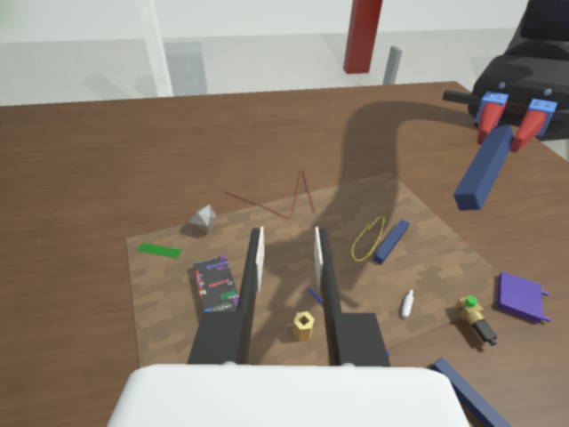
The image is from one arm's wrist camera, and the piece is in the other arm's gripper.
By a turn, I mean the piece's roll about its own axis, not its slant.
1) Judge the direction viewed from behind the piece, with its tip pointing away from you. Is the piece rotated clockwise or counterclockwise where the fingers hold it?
Clockwise
